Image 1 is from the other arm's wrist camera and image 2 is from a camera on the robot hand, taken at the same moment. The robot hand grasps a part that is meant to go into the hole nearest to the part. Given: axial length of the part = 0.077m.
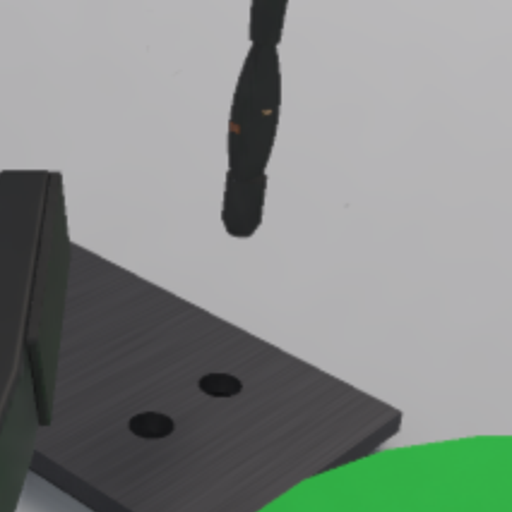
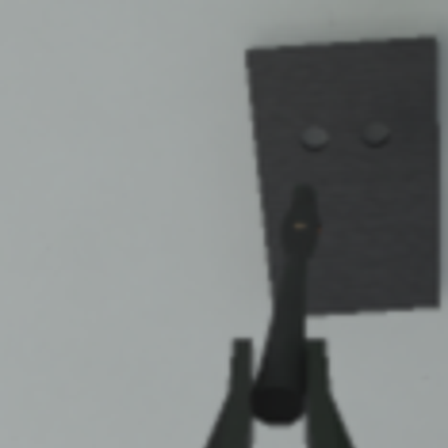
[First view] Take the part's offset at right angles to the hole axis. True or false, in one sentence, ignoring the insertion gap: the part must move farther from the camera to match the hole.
False, it must not move farther from the camera.
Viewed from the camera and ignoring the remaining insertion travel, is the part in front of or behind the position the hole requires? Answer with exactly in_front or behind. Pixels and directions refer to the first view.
behind
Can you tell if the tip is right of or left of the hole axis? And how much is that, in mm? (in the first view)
Right, 1 mm
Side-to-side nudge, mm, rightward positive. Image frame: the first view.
-1 mm
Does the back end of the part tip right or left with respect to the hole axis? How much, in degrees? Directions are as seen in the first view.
Right, 2°
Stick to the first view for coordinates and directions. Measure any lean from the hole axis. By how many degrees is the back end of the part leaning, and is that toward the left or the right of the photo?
2°, toward the right.
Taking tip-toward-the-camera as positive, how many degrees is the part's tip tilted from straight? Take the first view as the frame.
2 degrees
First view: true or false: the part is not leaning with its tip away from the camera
true
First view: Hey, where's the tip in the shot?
(239, 232)
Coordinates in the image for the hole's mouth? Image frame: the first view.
(220, 385)
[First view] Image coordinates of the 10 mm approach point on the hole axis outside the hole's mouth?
(224, 332)
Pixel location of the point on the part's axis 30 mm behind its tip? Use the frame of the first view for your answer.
(263, 46)
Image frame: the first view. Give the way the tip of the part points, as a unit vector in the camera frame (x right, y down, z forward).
[-0.13, 0.90, 0.41]
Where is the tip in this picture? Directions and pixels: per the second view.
(305, 190)
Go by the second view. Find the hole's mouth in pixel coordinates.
(314, 140)
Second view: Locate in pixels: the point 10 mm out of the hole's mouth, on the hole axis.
(314, 157)
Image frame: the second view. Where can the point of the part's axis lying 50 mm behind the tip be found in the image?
(289, 315)
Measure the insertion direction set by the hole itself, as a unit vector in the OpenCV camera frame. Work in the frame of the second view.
[0.03, -0.39, 0.92]
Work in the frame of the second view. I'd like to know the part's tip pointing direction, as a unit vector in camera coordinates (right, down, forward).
[0.08, -0.39, 0.92]
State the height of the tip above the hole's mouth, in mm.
27 mm
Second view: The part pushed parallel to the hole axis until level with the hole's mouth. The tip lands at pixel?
(305, 142)
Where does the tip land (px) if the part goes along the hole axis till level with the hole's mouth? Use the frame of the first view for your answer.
(227, 378)
